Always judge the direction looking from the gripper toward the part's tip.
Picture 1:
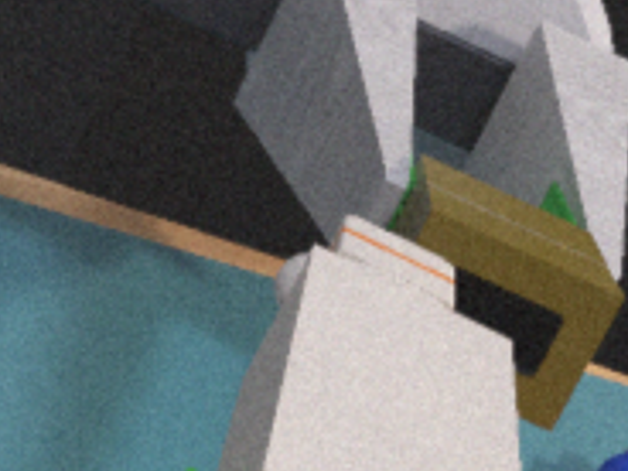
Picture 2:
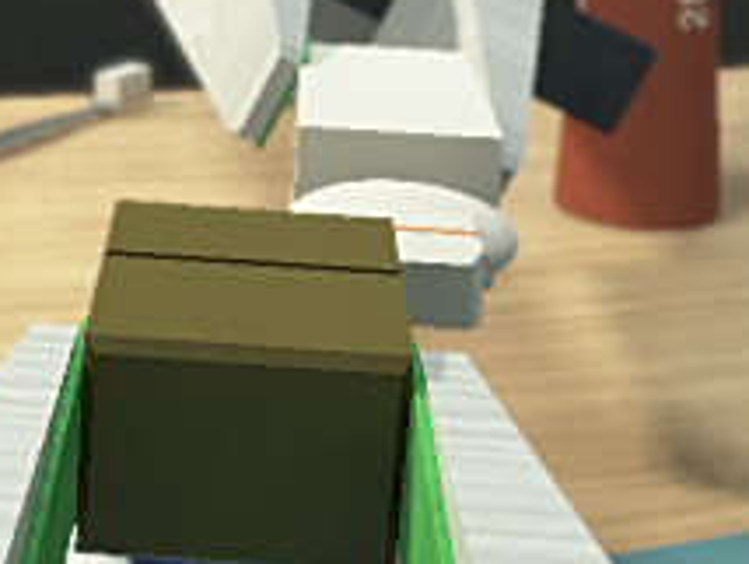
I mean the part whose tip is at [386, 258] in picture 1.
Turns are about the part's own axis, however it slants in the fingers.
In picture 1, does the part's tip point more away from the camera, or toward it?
away

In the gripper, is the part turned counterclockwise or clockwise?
clockwise
